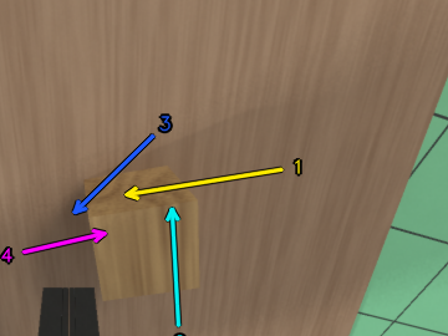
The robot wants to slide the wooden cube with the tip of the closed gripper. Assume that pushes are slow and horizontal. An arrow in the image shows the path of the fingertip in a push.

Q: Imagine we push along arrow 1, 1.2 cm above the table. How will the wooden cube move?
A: It slides, and turns counterclockwise by about 25° (seen from above).
